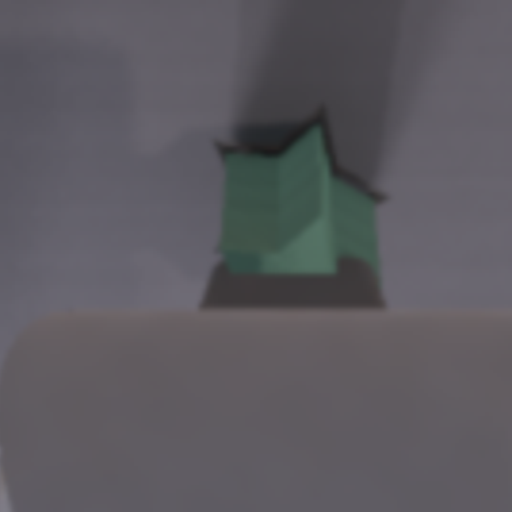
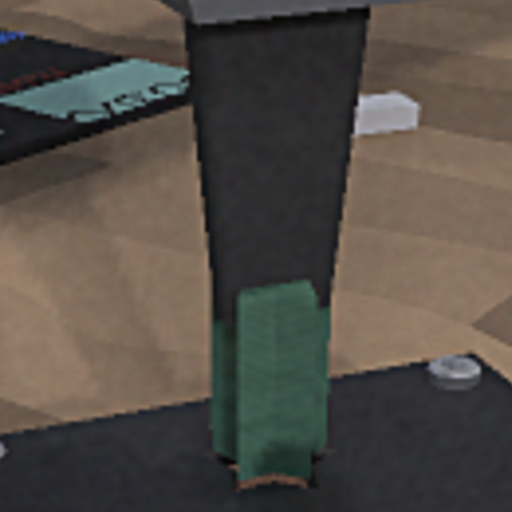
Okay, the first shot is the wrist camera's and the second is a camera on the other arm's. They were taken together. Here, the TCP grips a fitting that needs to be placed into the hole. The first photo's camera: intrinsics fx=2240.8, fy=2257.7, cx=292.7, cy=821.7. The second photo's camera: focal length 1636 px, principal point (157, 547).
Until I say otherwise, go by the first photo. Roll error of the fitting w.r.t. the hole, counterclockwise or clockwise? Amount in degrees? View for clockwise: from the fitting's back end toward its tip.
0.0°

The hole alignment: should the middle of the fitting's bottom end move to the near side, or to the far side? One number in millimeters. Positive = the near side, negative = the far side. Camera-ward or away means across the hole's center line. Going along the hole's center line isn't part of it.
0.0
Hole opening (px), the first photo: (293, 197)
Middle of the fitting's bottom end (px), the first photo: (293, 198)
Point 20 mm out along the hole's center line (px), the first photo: (293, 310)
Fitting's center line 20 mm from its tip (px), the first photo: (293, 312)
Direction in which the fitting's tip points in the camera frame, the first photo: [0.00, -0.58, 0.81]
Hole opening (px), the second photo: (270, 461)
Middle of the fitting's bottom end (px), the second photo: (270, 458)
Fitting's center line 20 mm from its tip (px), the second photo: (273, 255)
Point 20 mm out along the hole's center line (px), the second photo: (273, 259)
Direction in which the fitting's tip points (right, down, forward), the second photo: [0.02, 0.86, 0.51]
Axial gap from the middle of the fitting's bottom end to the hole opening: 0.3 mm
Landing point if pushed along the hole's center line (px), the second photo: (270, 461)
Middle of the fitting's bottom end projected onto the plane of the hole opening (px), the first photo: (293, 197)
